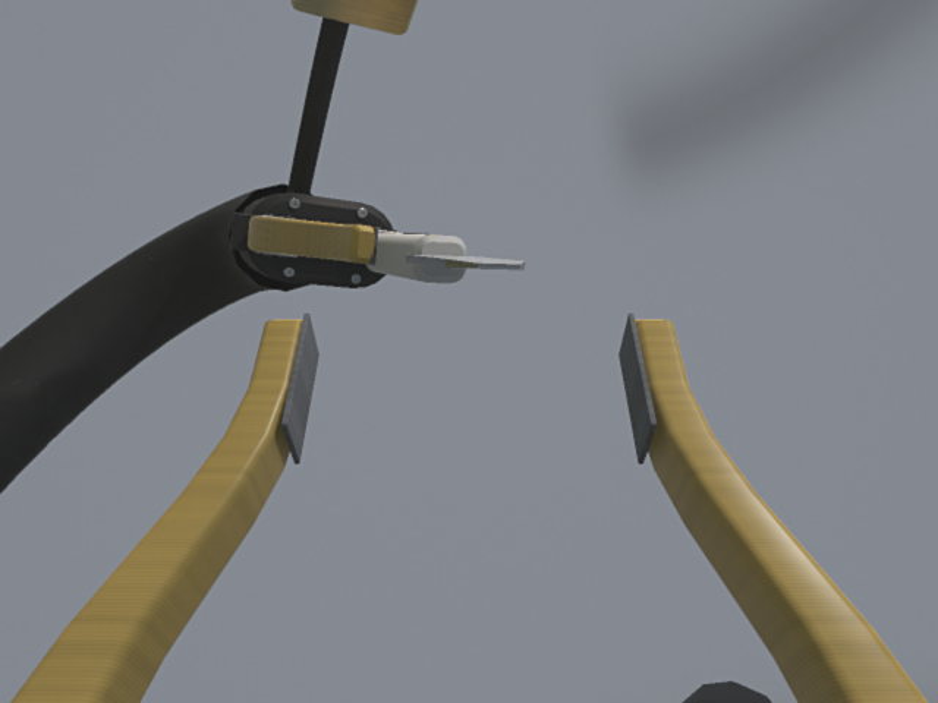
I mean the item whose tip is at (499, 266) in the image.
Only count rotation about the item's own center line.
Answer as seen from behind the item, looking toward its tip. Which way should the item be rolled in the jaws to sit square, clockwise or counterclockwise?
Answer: Counterclockwise

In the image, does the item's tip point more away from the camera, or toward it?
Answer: Toward

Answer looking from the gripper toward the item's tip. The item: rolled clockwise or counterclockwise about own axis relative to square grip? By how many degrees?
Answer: 4° clockwise

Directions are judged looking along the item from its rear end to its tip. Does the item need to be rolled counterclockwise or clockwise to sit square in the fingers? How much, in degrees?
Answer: 4° counterclockwise

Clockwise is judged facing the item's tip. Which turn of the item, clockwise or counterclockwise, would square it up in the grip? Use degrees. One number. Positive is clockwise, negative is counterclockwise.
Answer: 4
